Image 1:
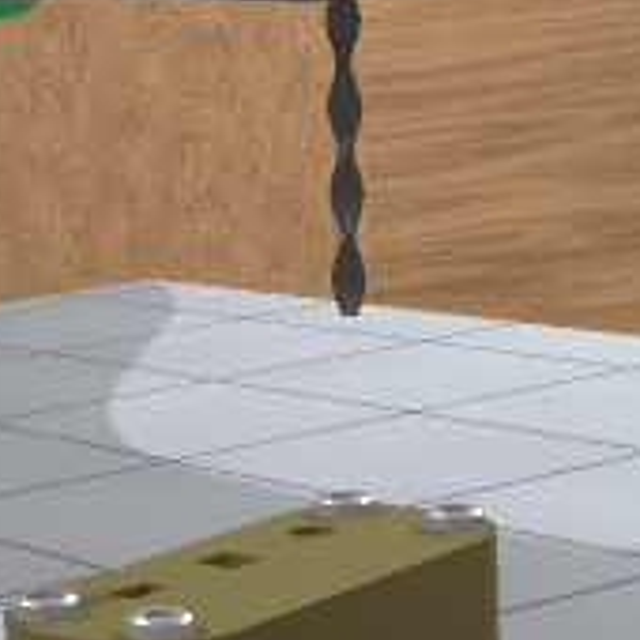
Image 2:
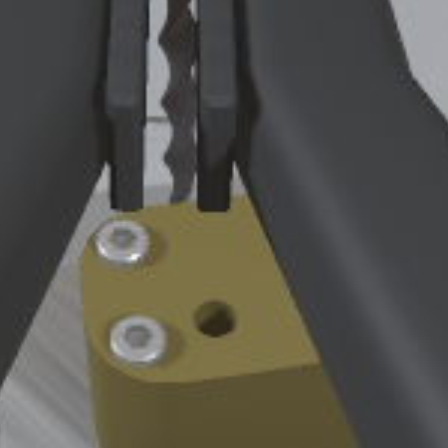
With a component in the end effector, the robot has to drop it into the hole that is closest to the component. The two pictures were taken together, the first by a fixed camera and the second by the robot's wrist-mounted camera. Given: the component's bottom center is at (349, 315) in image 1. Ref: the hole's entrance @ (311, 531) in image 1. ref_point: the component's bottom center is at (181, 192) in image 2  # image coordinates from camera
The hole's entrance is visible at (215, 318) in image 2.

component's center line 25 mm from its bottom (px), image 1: (343, 67)
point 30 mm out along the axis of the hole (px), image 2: (226, 166)
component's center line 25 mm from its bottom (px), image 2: (177, 27)
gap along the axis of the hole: 22.1 mm
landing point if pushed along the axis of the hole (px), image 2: (178, 300)
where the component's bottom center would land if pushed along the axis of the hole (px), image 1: (356, 527)

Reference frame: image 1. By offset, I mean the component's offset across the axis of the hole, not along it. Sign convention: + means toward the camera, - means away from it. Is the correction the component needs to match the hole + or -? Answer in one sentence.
The correction is +.

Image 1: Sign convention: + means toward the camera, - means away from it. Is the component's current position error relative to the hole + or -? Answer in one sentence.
The error is -.

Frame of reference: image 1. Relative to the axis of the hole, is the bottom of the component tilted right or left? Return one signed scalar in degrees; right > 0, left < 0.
-1

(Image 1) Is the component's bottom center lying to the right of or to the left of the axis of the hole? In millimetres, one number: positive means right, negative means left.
4.5

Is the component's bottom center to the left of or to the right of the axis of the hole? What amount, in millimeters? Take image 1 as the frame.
right, 4.5 mm

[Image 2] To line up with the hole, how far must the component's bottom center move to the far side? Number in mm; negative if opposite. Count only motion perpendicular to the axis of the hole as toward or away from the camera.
-2.2

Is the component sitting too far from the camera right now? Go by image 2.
Yes
